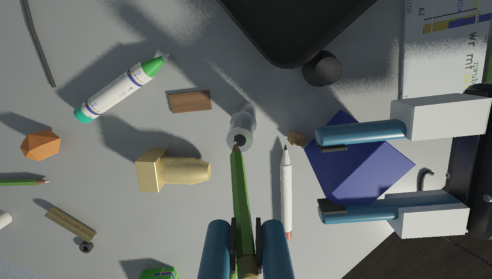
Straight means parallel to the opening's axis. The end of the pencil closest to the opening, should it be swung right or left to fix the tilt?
It should be swung right.
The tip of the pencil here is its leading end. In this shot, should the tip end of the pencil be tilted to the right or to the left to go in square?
It should be tilted to the right.
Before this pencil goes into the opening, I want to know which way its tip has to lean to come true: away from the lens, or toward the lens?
Away from the lens
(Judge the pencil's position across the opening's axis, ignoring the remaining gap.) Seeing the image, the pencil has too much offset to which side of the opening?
The left
